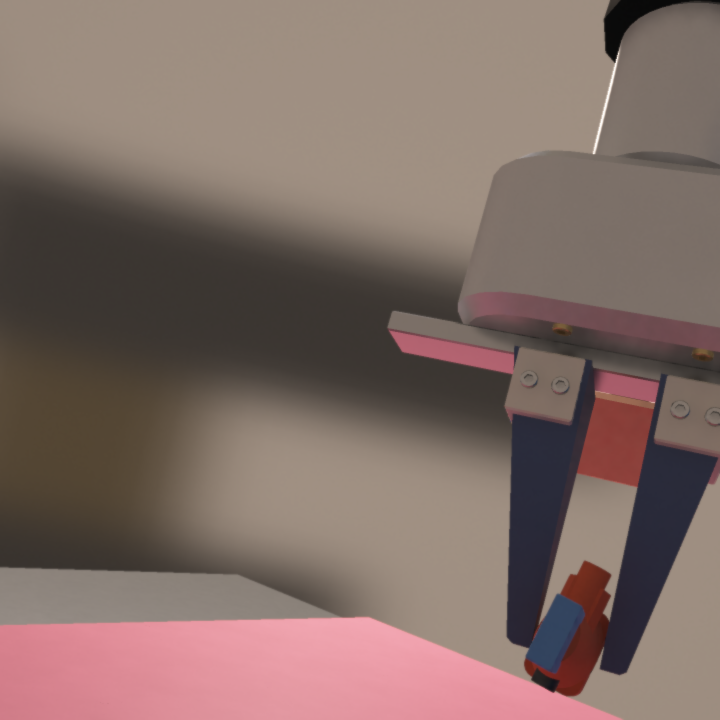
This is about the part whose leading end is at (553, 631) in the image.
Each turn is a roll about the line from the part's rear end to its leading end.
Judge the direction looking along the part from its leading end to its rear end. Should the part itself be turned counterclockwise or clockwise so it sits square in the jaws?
Counterclockwise
